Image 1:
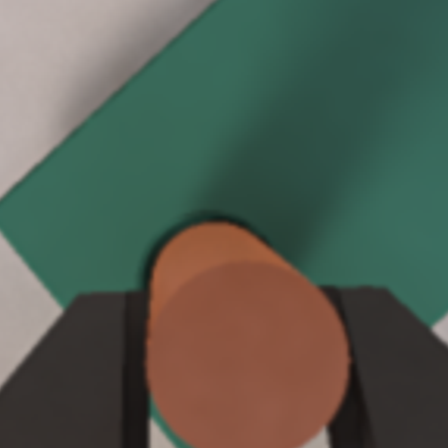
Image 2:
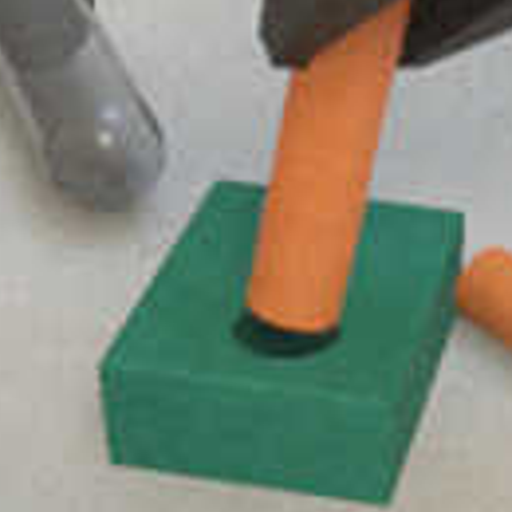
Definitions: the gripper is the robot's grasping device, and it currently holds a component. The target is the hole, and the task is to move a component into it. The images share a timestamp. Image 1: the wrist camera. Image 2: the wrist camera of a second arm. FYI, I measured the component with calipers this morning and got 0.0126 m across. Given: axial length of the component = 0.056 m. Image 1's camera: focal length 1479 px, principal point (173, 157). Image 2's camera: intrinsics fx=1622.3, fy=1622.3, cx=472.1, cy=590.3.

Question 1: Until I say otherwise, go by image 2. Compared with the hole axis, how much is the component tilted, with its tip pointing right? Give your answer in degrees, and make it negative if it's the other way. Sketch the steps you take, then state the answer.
Tip at (292, 308)
30 mm back along its center line: (338, 92)
If it were straight, that would be at (286, 97)
The difference has a component of 52.1 px right
At about 8.11 px/mm, that's 52.1 / 8.11 = 6.4 mm
Its rear end leans asin(6.4 / 30) = 12° that way, so its tip points left
So: -12
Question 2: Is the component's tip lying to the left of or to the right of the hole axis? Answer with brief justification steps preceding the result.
Tip at (292, 308), hole at (285, 327)
Gap along the axis ≈ 2.6 mm
Pushed straight in, it lands at (293, 324)
Its miss has a component of 7.6 px right
Scale that way ≈ 7.41 px/mm
Offset = 7.6 / 7.41 = 1.0 mm
So: Right
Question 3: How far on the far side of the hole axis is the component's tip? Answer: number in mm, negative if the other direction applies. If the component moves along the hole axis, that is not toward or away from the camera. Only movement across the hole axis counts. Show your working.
Image 2: tip at (292, 308), hole at (285, 327)
Image 1: tip at (215, 286), hole at (208, 284)
Let g be the gap along the axis, d the offset away from image 2's camera, and s the offset to the right in image 2
s ≈ 1.0 mm
In image 2 it looks 2.6 mm out along the axis: 0.84 g + 0.54 d = 2.6
In image 1 it looks -0.6 mm out along the axis: 0.22 g - 0.74 d - 0.63 s = -0.6
Solving: g = 2.6 mm, d = 0.7 mm
So: 0.7
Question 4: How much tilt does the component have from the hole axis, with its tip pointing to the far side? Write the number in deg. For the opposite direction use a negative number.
-7
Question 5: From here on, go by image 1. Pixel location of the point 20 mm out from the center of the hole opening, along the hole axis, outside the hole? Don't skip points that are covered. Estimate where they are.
(161, 298)
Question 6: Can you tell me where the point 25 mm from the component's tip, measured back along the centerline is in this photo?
(226, 311)
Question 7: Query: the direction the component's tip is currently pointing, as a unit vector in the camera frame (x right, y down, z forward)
[-0.01, 0.00, 1.00]
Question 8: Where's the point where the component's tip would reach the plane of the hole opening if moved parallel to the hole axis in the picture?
(220, 284)
